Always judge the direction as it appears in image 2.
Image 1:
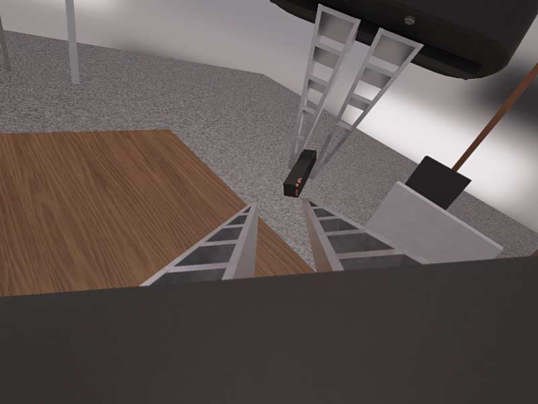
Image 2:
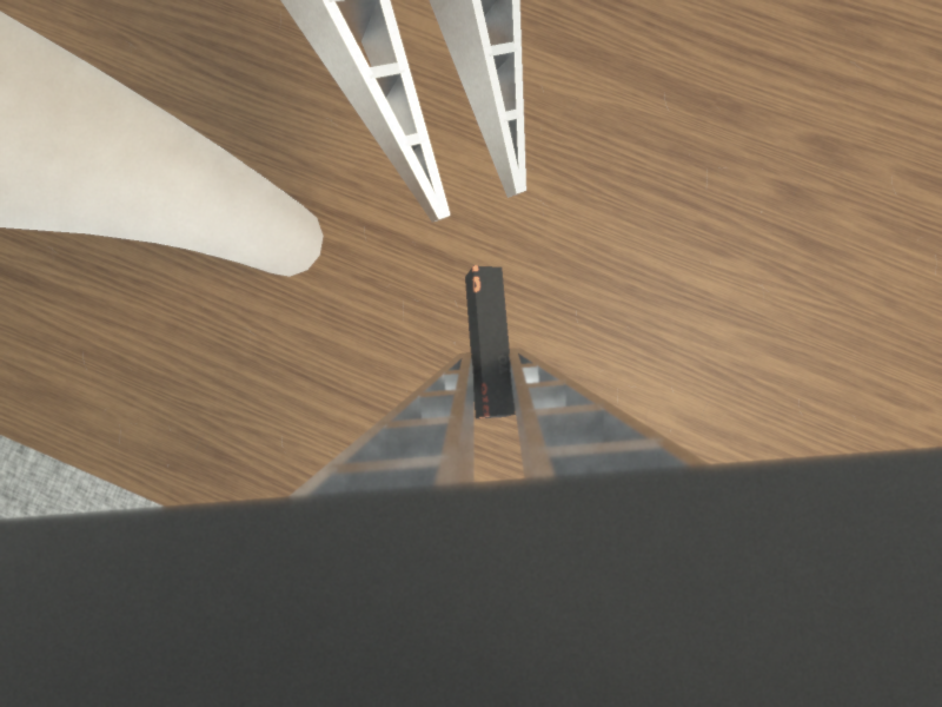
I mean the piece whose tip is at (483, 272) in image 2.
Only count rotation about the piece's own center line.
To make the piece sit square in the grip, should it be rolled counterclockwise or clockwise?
Counterclockwise
